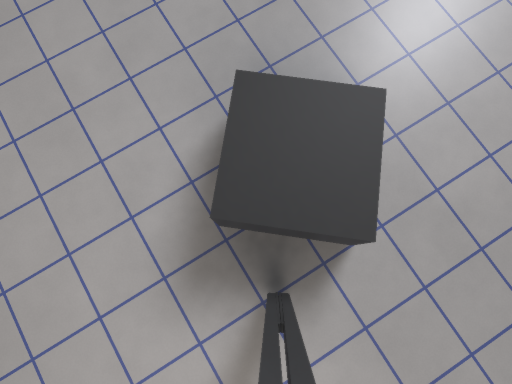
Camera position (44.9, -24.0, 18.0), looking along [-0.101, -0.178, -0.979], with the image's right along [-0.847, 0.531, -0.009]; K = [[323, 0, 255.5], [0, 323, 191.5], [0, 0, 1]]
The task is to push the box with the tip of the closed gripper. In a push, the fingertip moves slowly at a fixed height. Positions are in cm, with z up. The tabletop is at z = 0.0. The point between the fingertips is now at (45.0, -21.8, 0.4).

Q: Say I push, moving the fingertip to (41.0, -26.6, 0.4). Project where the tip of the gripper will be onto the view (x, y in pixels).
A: (292, 181)

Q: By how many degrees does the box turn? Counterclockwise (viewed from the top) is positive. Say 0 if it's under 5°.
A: 0
